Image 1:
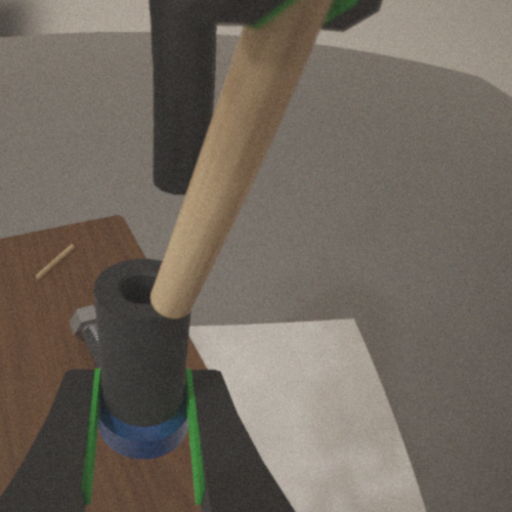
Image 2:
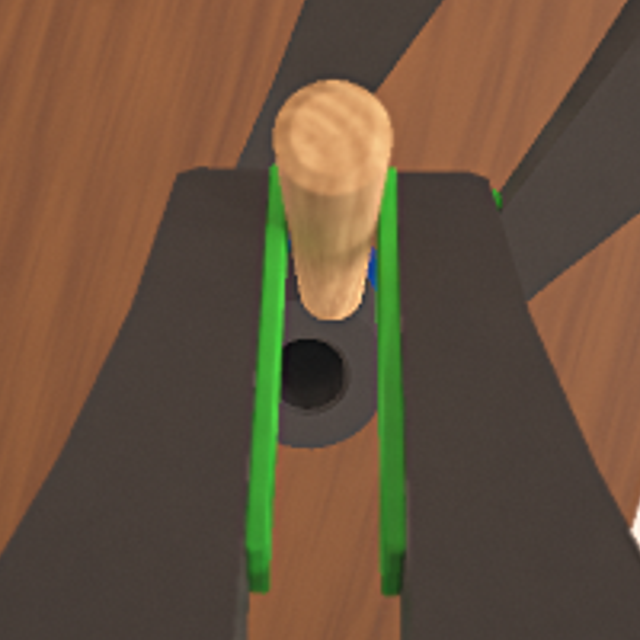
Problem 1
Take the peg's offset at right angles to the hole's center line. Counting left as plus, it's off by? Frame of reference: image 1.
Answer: -3.3 mm

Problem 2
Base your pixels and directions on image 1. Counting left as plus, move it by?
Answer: 3.3 mm

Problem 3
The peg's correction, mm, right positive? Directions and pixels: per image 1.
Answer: -3.3 mm

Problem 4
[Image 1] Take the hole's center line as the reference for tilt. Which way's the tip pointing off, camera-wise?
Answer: Away from the camera.

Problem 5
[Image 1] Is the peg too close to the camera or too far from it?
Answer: Too close

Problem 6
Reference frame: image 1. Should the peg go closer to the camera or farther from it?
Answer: Farther

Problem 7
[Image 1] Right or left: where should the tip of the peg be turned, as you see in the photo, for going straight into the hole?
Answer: right

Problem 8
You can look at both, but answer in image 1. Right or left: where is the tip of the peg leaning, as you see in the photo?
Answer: left
